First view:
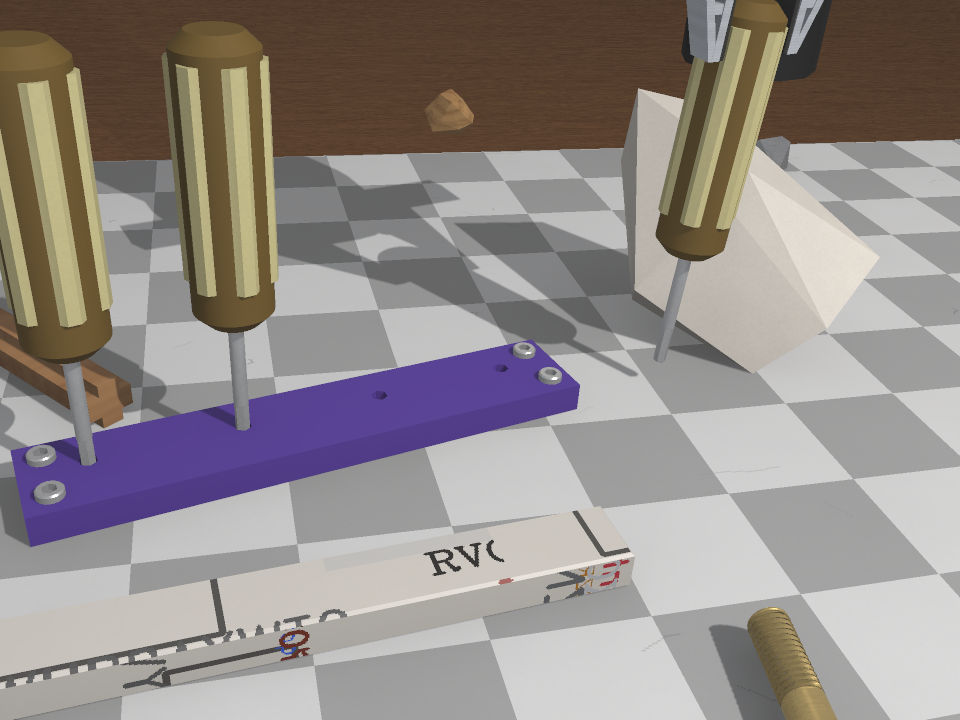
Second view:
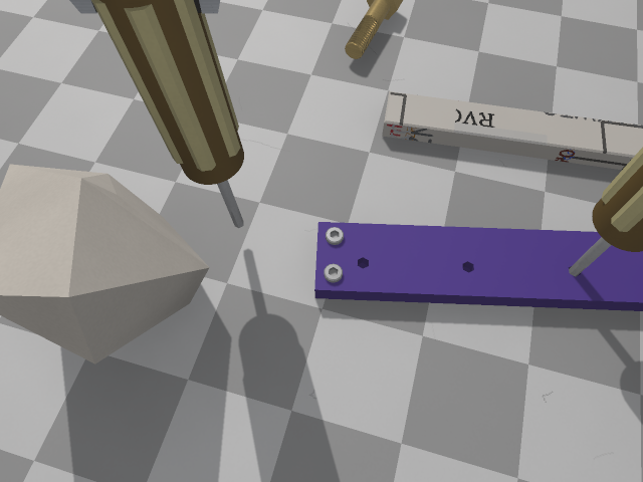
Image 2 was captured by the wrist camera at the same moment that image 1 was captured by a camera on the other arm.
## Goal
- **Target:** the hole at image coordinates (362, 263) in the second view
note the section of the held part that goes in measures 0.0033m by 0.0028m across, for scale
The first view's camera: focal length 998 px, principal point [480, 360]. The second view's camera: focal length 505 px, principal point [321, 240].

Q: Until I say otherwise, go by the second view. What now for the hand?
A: Tilt the held part's upper end 4° right, pivoting on its tip. Roll it 2° clockwise, as seen from its upper end. Move the held part 38.5 mm right and 17.7 mm closer to the camera. Then slide it straight in.
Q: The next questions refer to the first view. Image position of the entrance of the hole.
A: [500, 368]
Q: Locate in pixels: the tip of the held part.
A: [659, 359]
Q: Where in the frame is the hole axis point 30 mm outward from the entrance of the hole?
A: [509, 260]
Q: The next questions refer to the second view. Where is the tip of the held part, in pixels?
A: [239, 224]
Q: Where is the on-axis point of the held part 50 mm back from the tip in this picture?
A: [196, 117]
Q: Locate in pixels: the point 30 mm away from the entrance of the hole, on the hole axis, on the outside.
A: [371, 213]
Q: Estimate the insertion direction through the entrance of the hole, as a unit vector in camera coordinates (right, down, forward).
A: [0.00, 0.47, 0.88]
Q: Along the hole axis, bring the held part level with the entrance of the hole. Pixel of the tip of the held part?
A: [239, 224]
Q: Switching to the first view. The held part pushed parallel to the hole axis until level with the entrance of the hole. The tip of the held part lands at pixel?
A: [658, 360]
